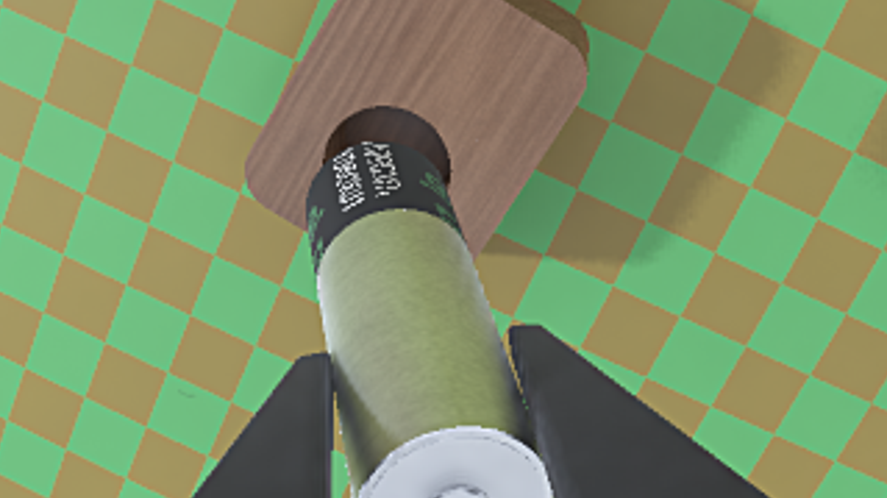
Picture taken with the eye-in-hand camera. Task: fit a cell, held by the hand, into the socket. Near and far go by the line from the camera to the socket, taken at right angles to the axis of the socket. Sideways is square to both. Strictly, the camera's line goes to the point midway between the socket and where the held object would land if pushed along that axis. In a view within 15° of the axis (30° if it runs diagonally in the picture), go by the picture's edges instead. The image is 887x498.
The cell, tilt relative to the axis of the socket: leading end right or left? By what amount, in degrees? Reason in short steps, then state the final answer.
Leading end at (376, 205)
50 mm back along its center line: (427, 400)
If it were straight, that would be at (305, 346)
The difference has a component of 134.6 px right
At about 8.69 px/mm, that's 134.6 / 8.69 = 15.5 mm
Its rear end leans asin(15.5 / 50) = 18° that way, so its leading end points left
So: 18° left

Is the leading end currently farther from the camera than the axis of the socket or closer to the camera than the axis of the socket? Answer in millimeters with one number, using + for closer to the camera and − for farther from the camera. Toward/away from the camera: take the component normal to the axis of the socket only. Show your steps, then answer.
Leading end at (376, 205), socket at (386, 168)
Gap along the axis ≈ 34.0 mm
Pushed straight in, it lands at (408, 140)
Its miss has a component of 34.9 px closer to the camera
Scale that way ≈ 5.54 px/mm
Offset = 34.9 / 5.54 = 6.3 mm
So: +6.3

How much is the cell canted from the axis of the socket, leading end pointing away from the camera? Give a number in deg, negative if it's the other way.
-1

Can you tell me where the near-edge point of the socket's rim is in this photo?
(414, 113)

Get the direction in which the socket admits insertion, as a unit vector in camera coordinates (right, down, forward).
[0.16, -0.29, 0.94]

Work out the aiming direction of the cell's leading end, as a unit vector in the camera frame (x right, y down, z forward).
[-0.12, -0.43, 0.90]
